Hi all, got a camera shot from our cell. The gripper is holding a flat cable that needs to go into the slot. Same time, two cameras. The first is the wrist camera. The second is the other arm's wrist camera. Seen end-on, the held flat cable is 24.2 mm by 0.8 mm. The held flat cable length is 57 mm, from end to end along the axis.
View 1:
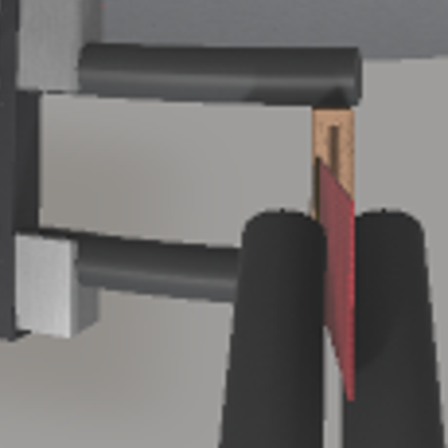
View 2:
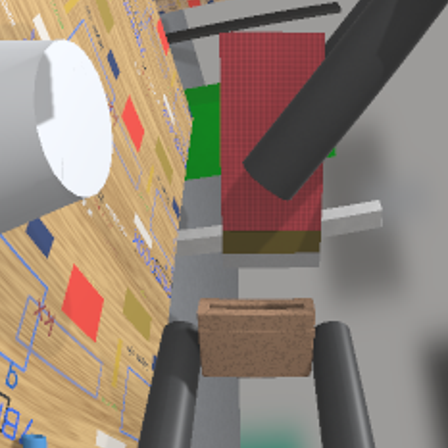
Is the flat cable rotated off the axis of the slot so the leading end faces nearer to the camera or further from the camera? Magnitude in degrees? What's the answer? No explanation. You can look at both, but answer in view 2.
3° nearer
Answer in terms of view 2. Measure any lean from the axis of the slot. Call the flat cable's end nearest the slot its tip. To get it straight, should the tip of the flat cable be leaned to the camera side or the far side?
Lean it 3° to the far side.
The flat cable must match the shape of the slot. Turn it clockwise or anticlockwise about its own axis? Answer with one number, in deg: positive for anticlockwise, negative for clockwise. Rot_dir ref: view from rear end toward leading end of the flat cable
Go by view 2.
0
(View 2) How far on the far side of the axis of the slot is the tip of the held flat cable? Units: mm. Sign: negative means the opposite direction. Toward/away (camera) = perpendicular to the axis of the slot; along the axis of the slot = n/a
-4
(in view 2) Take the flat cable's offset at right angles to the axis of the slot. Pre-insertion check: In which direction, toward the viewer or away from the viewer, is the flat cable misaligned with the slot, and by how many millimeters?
Toward the viewer, 4 mm
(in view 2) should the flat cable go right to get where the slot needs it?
no
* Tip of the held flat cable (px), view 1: (316, 221)
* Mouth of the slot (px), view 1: (334, 190)
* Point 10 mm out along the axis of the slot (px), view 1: (336, 197)
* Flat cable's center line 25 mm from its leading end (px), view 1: (328, 248)
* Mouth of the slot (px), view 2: (256, 306)
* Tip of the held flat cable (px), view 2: (271, 267)
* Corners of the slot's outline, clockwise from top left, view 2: (209, 304), (302, 304), (303, 308), (209, 308)
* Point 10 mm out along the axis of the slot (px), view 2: (256, 275)
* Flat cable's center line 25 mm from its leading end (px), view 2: (272, 171)
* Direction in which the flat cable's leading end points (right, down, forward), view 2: [0.00, 0.99, 0.12]
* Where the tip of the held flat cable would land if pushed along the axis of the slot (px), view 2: (270, 314)
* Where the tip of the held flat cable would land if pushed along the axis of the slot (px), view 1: (314, 209)
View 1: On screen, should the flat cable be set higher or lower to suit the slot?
higher
